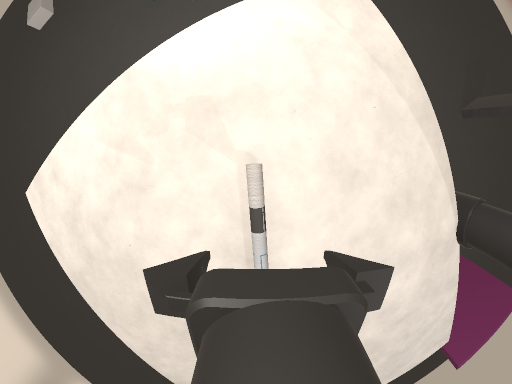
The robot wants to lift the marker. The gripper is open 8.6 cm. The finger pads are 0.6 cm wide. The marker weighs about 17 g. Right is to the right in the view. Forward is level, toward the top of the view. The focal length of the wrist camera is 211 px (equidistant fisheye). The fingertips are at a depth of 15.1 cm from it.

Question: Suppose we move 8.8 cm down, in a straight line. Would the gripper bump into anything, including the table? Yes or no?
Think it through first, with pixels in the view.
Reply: Path of the gripper's tip: [268, 255] to [263, 218]
Height above the table: 7.6 cm to -1.2 cm
After 7.8 cm, a finger hits the table at [224, 218].
Answer: Yes

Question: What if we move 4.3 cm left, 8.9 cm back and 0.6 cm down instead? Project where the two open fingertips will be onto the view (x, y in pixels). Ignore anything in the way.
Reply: [179, 324] and [265, 330]

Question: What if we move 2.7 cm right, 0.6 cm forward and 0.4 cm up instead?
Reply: [245, 251] and [357, 247]

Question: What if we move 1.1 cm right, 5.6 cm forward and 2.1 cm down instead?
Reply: [226, 176] and [334, 177]

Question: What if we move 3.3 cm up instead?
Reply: [200, 279] and [338, 277]

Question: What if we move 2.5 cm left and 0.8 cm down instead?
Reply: [182, 248] and [290, 251]

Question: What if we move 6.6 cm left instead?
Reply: [134, 248] and [236, 256]

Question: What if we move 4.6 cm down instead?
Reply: [219, 231] and [309, 232]

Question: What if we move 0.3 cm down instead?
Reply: [211, 252] and [322, 252]
